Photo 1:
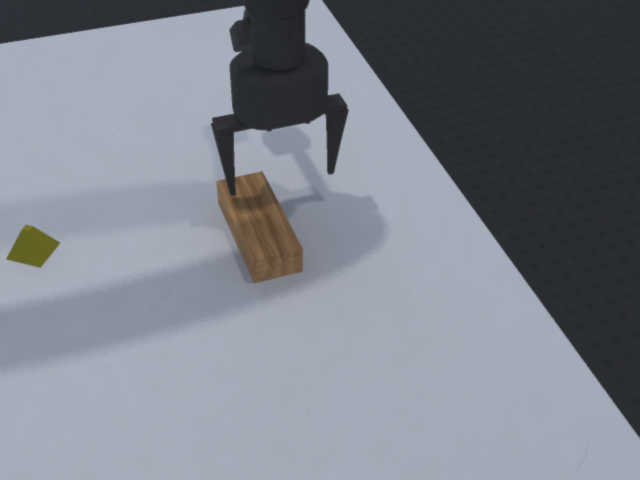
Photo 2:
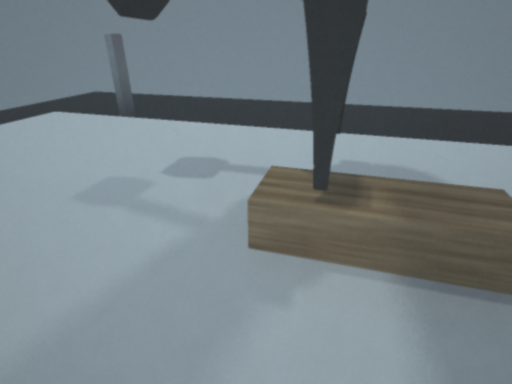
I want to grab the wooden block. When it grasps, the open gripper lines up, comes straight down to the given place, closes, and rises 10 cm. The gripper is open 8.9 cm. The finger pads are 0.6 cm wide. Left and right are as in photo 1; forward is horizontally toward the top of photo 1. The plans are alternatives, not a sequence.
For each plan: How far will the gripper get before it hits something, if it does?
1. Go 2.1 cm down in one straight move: About 0.7 cm
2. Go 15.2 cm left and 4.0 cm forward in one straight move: All the way
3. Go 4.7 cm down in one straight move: About 0.7 cm
